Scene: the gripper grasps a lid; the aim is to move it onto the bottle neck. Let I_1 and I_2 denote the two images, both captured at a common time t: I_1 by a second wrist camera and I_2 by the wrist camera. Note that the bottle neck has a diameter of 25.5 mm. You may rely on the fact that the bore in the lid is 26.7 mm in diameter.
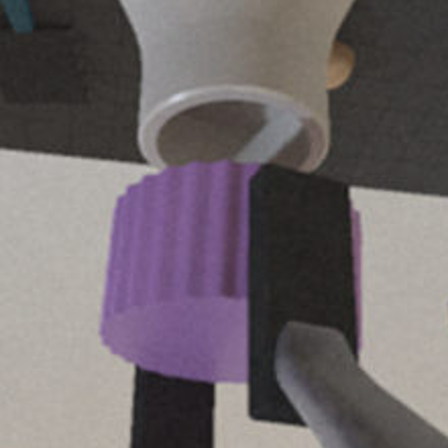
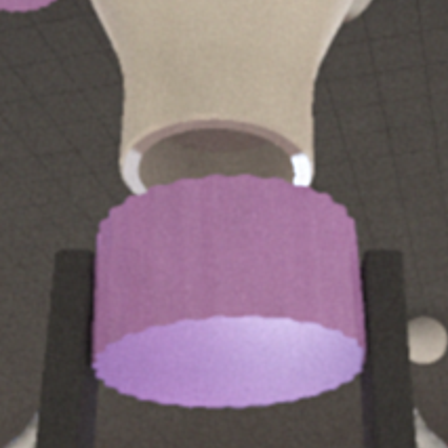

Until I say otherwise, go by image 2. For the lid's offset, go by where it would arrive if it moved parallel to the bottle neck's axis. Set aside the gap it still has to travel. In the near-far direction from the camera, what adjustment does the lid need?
Move it farther from the camera.

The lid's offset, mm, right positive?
1.4 mm

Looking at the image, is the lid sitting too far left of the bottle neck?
No

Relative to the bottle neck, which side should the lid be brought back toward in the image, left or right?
Left

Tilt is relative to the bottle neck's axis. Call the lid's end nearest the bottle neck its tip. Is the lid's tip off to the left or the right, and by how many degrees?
The left, 2°

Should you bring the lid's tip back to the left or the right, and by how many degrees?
The right, 2°
